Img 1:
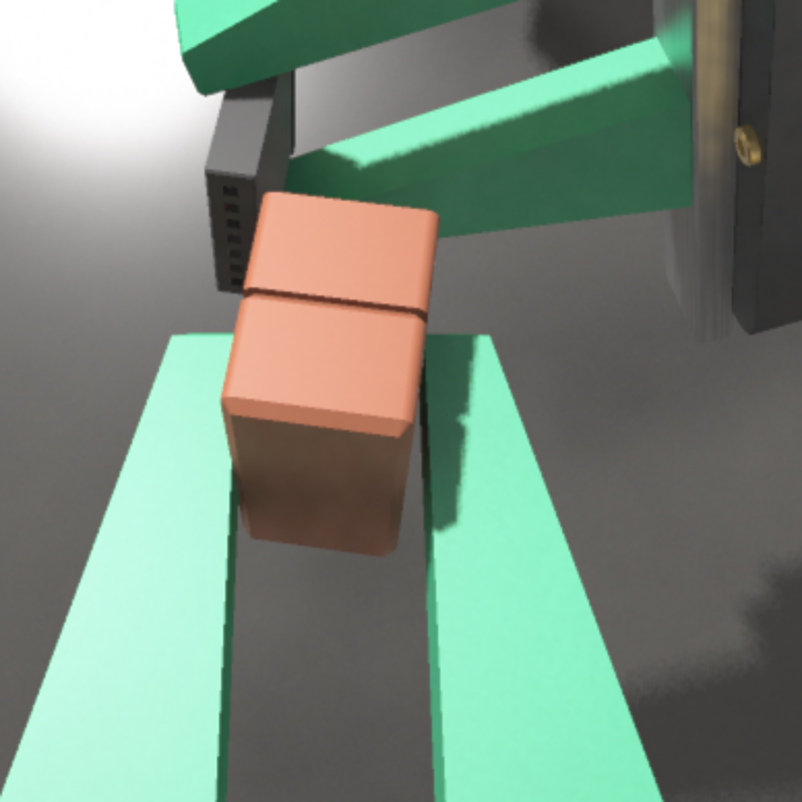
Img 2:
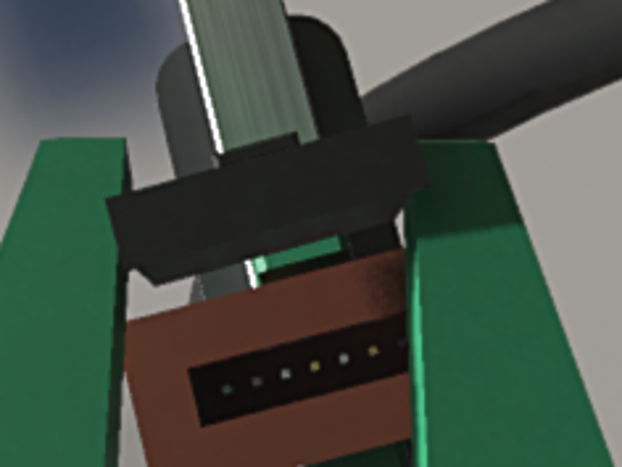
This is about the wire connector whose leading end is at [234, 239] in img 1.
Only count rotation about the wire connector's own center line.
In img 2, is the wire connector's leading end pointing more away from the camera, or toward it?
away

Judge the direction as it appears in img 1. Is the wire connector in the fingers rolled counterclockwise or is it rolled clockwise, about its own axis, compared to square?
clockwise
